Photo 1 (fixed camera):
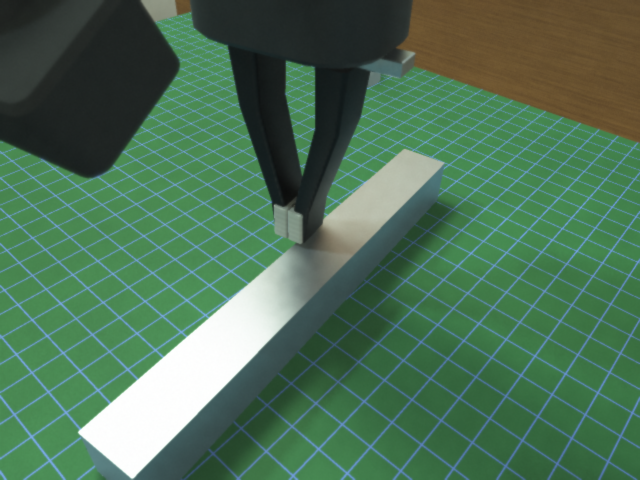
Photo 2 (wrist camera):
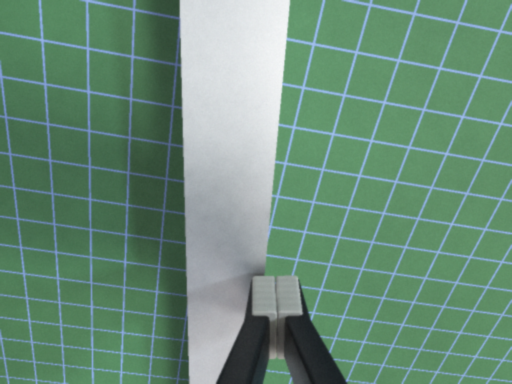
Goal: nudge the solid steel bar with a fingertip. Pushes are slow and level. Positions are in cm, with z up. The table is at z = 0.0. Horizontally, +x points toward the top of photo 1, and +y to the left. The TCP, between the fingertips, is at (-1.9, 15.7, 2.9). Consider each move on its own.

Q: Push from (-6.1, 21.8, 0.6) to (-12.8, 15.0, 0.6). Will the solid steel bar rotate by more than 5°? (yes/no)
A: yes

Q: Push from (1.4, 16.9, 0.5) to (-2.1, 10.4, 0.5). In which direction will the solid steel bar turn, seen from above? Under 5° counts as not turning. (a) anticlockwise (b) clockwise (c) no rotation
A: b

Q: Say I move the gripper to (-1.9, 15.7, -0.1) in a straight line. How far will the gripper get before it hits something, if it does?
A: About 0.3 cm

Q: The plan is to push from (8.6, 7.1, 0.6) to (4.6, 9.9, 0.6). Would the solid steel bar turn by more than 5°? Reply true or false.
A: false

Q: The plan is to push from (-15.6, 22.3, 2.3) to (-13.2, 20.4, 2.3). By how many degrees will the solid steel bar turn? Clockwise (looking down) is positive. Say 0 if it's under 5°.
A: 0

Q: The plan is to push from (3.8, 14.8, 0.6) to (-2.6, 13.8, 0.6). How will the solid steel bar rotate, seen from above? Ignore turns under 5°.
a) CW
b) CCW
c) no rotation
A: a
